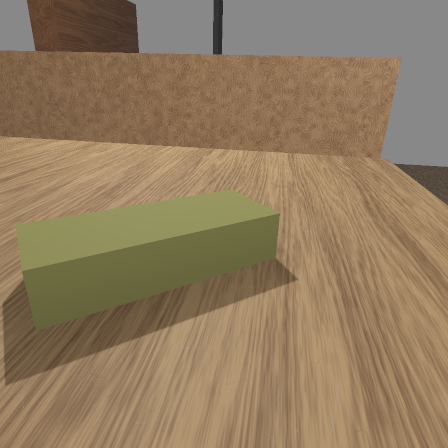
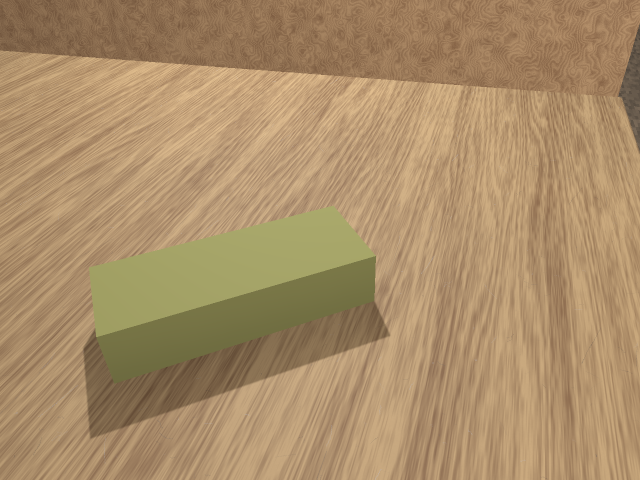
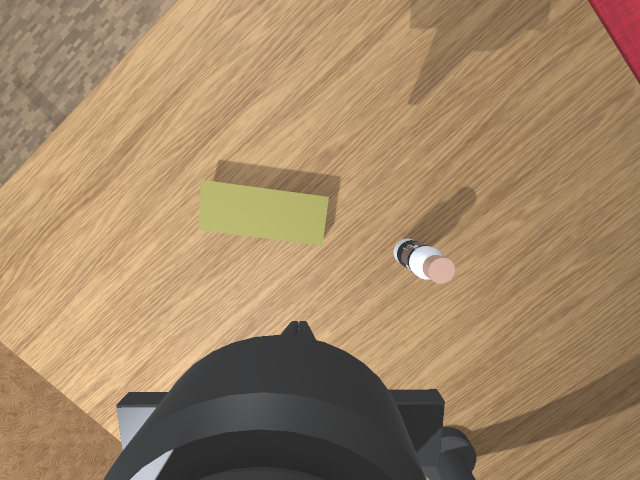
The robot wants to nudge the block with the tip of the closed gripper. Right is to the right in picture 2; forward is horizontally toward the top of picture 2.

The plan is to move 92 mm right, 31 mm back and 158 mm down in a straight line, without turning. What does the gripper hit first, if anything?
Nothing
